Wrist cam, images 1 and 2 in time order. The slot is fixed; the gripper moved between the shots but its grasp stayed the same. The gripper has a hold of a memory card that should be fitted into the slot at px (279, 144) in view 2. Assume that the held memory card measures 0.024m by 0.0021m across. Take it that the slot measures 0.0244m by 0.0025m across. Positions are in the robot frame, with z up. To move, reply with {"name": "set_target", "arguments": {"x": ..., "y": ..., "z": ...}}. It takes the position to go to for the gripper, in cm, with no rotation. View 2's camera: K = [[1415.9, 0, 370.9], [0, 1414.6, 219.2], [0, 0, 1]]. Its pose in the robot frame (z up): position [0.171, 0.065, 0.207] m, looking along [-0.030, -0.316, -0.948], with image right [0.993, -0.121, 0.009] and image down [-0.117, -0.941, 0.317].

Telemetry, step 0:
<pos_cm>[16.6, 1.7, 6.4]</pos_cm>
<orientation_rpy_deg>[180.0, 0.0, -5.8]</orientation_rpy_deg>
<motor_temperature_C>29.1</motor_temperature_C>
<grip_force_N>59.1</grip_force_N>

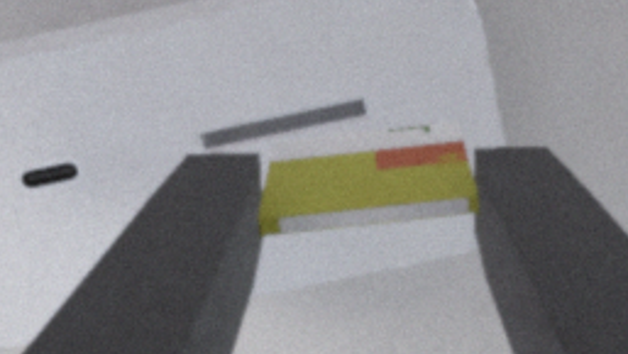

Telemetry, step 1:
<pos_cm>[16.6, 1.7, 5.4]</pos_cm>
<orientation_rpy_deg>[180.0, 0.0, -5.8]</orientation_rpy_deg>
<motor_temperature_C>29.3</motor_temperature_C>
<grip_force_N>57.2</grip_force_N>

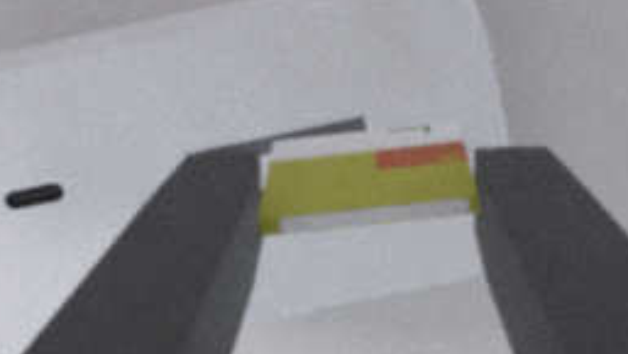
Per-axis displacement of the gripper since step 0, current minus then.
[0.0, 0.0, -1.0]

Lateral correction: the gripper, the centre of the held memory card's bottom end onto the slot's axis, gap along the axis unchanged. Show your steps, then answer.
Now at [16.6, 1.7, 5.4]
Move by [-1.2, -0.2, 0.0]
x: 16.6 - 1.2 = 15.4
y: 1.7 - 0.2 = 1.5
z: 5.4 + 0.0 = 5.4
Answer: {"name": "set_target", "arguments": {"x": 15.4, "y": 1.5, "z": 5.4}}

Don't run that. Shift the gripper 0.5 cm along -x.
{"name": "set_target", "arguments": {"x": 16.1, "y": 1.7, "z": 5.4}}
